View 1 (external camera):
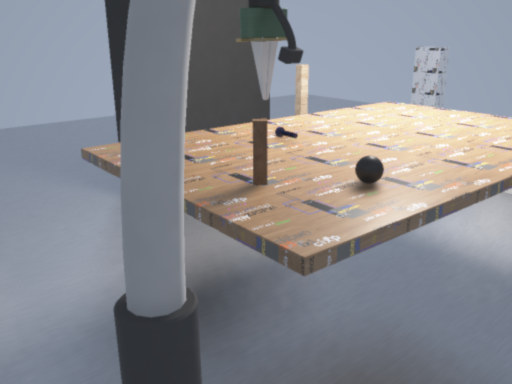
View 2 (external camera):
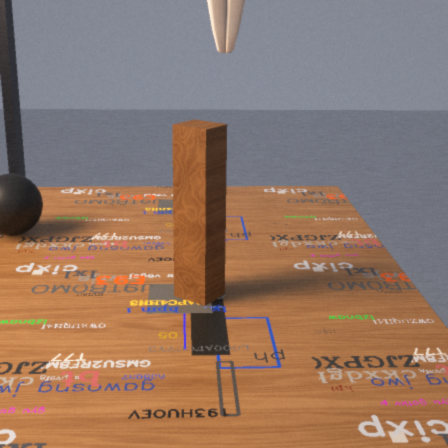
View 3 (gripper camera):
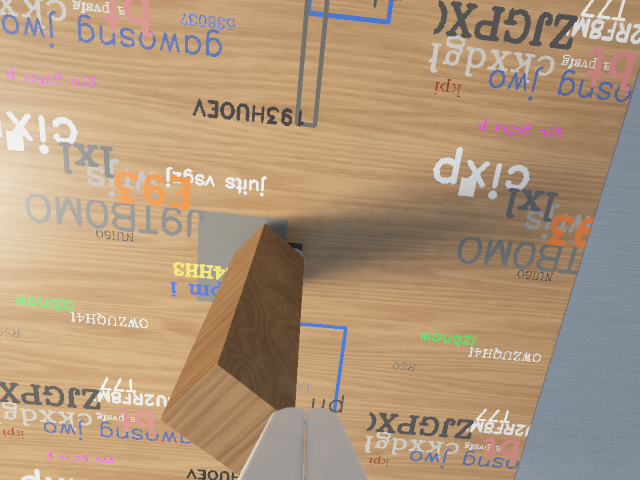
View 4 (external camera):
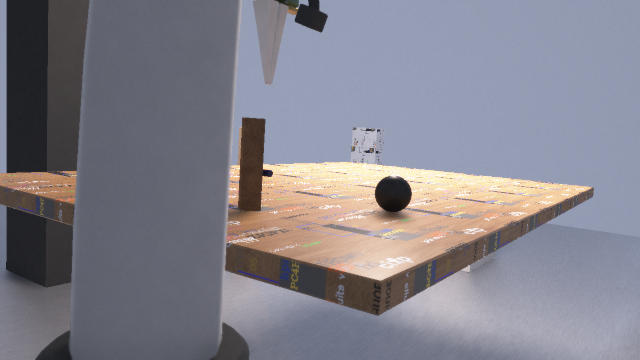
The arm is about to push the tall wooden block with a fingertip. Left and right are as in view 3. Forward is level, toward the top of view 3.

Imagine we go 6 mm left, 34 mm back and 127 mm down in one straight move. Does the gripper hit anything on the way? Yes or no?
Yes
